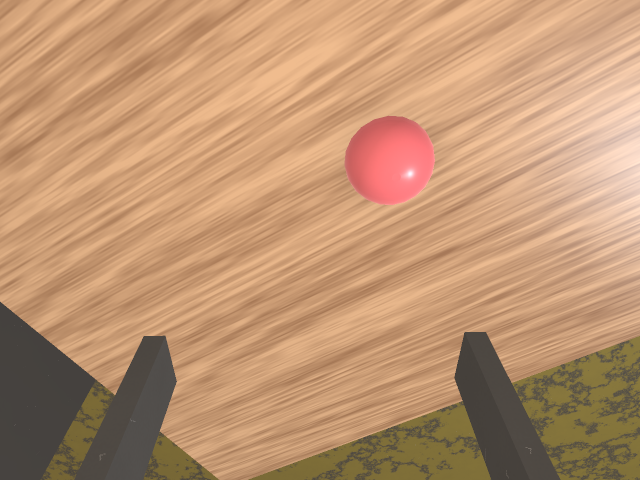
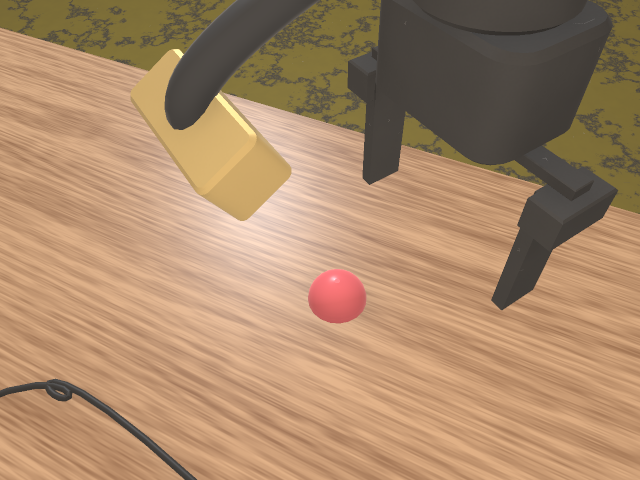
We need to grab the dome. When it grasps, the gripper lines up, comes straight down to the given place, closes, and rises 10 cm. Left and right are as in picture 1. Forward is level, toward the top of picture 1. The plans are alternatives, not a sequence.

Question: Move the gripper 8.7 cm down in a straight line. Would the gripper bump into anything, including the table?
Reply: Yes.

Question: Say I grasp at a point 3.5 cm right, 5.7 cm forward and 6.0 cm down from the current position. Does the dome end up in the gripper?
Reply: No.

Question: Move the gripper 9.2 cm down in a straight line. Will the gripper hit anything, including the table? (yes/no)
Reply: yes
